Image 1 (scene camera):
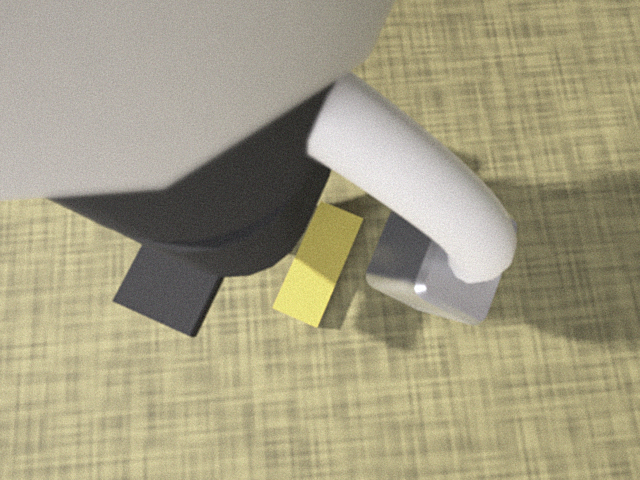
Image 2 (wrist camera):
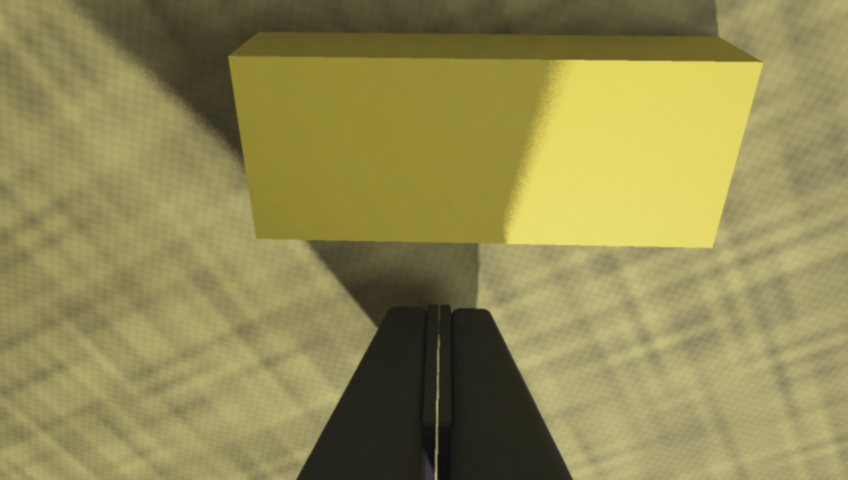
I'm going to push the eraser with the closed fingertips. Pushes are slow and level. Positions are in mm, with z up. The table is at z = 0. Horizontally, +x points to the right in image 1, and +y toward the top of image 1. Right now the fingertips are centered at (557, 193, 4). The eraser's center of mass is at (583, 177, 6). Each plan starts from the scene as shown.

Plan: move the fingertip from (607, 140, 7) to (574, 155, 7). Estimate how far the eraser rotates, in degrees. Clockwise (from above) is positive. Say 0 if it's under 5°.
28

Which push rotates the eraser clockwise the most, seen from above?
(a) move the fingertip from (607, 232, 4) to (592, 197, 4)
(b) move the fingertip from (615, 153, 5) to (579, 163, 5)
(b)

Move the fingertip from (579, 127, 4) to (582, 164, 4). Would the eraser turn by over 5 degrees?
No.

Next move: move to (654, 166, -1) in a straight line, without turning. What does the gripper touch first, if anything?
The eraser

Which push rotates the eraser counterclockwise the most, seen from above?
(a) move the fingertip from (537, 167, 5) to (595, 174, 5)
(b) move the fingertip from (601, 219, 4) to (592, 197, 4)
(a)

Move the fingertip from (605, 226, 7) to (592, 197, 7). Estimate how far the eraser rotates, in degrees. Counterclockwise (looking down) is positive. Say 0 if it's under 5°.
0

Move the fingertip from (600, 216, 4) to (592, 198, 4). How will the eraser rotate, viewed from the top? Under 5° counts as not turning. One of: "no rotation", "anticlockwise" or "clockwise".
no rotation

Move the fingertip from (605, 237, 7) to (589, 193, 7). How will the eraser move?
It slides along with almost no turn.

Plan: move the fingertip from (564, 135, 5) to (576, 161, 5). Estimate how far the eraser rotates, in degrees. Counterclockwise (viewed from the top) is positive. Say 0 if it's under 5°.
0
